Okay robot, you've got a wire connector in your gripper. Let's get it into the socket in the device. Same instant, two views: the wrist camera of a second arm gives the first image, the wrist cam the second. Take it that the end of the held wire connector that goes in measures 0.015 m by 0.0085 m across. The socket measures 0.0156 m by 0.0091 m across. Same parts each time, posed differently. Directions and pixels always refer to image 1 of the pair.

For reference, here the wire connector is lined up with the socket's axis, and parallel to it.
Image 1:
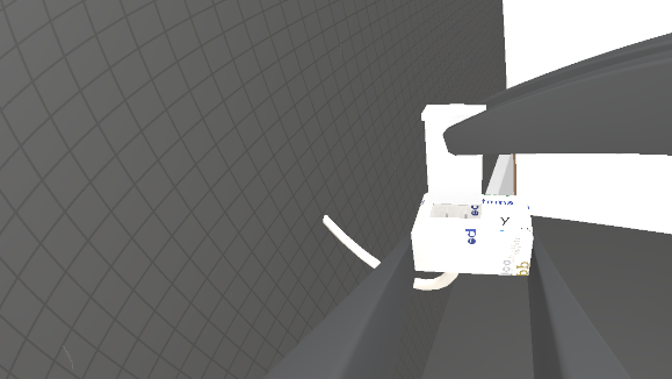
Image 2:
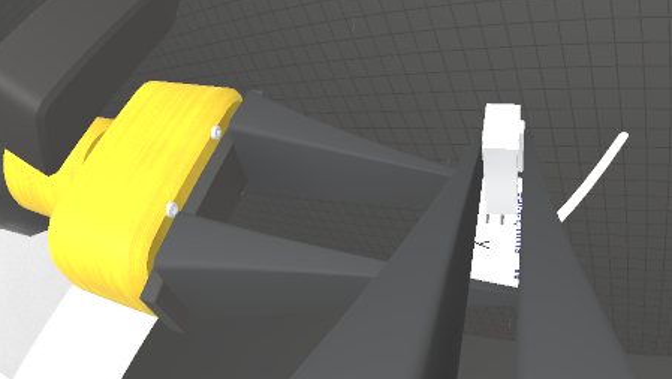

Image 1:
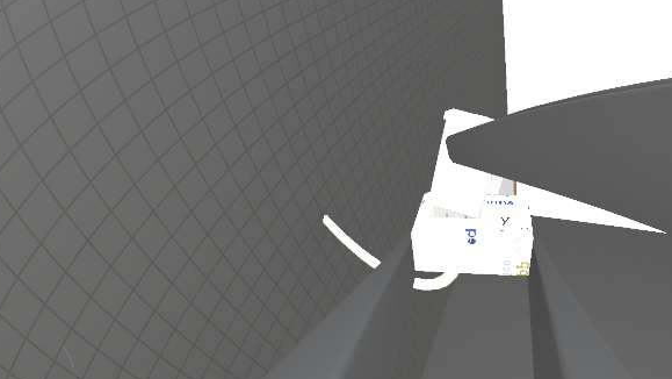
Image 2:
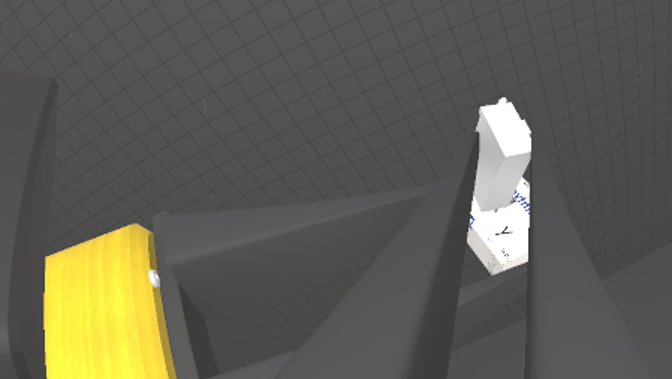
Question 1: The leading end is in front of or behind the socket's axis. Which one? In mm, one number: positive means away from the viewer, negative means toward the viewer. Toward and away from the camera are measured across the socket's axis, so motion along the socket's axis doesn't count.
-1.8
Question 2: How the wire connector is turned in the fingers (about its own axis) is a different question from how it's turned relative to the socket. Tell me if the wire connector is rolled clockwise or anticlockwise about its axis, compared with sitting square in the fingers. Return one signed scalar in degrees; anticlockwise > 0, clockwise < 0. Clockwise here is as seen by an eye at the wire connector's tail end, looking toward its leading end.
+27
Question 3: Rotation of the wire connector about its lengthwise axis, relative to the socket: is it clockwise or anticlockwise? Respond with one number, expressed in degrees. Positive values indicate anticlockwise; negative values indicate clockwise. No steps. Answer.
-9
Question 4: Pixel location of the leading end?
(455, 206)
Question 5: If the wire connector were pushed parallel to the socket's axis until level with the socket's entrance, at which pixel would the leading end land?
(456, 213)

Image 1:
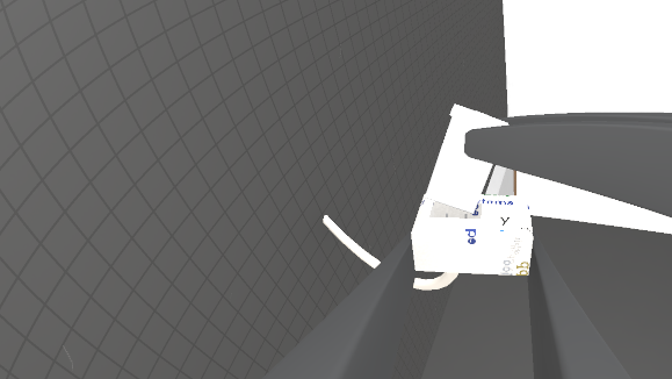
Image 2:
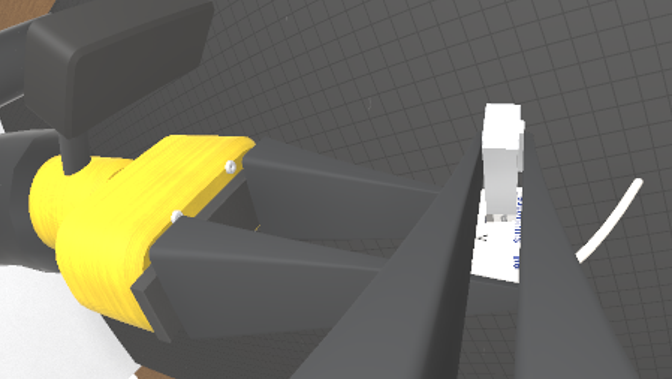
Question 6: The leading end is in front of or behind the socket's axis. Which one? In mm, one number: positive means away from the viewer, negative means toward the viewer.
+0.6
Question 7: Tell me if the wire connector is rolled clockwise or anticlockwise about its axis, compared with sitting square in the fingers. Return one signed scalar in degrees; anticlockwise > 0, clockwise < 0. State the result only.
0
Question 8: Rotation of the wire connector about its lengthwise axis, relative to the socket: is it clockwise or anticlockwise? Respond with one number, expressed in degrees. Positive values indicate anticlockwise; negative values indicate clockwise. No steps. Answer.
0
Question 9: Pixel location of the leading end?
(450, 200)
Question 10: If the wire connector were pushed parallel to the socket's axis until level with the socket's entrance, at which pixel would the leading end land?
(450, 209)
